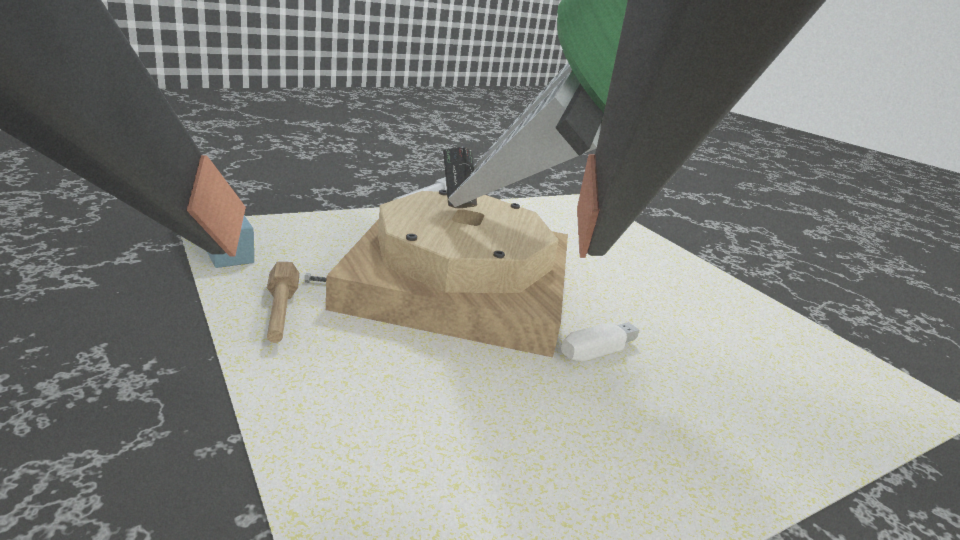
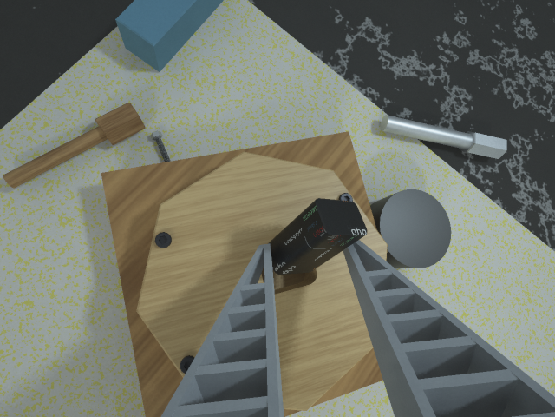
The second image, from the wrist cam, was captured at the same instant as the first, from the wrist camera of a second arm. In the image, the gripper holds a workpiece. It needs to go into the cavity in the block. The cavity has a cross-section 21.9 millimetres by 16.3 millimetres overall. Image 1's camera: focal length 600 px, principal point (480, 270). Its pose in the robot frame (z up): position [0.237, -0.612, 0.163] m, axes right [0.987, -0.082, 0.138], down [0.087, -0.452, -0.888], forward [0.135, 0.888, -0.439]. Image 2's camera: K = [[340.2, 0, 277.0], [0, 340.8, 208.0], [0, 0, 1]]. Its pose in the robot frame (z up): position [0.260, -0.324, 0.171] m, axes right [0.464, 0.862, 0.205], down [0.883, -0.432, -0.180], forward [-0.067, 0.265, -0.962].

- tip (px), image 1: (463, 206)
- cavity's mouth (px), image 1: (468, 217)
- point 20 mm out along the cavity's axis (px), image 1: (473, 183)
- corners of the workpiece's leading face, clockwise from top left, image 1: (447, 205), (468, 203), (477, 206), (457, 208)
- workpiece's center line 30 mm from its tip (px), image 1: (458, 153)
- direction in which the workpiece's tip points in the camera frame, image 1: [0.09, 1.00, -0.02]
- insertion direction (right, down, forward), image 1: [-0.14, 0.89, 0.44]
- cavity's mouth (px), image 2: (288, 268)
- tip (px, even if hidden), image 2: (289, 257)
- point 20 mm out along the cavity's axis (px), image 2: (302, 267)
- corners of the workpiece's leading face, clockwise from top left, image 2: (266, 243), (303, 243), (312, 271), (274, 274)
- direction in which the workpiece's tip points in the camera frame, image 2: [-0.51, 0.51, 0.69]
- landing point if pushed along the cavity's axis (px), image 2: (286, 258)
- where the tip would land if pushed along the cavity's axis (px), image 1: (461, 215)

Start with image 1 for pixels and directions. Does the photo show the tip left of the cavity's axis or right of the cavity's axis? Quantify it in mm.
left, 4.0 mm

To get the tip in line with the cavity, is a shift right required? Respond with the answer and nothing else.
yes

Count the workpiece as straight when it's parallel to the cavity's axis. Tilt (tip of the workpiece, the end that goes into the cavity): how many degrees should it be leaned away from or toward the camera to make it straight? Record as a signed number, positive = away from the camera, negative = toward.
27.7°

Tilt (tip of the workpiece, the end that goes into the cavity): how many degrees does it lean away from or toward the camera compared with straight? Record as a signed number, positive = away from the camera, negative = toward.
-27.7°

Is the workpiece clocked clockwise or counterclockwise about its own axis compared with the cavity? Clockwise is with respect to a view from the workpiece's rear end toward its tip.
clockwise

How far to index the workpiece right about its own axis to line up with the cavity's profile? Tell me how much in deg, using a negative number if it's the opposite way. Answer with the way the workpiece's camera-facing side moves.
6.6

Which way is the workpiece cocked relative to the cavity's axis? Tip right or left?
right

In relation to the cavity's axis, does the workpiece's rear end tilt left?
yes

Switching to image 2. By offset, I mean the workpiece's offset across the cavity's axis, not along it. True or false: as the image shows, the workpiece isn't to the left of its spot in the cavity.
False

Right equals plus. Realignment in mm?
0.9 mm
